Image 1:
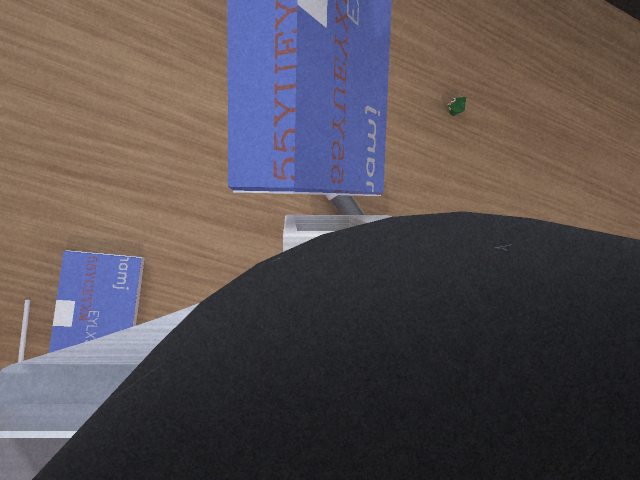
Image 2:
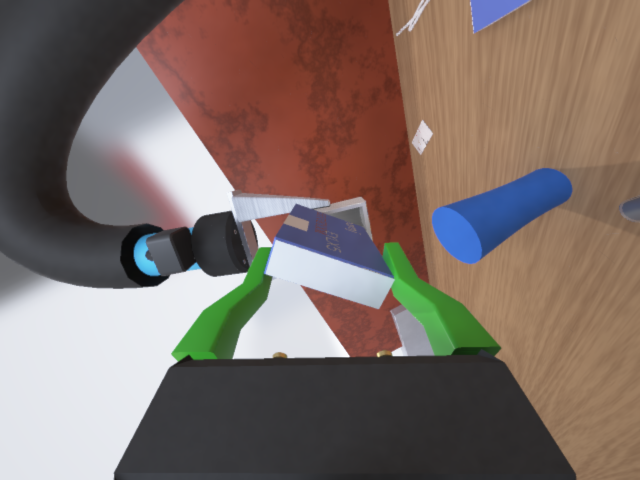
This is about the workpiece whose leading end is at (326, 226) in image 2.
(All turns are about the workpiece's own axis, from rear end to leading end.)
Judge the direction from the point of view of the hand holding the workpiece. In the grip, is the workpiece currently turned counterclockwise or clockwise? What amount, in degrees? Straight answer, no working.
Clockwise, 22 degrees

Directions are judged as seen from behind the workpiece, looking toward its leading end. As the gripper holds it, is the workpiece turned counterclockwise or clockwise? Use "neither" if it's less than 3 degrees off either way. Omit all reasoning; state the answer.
Clockwise
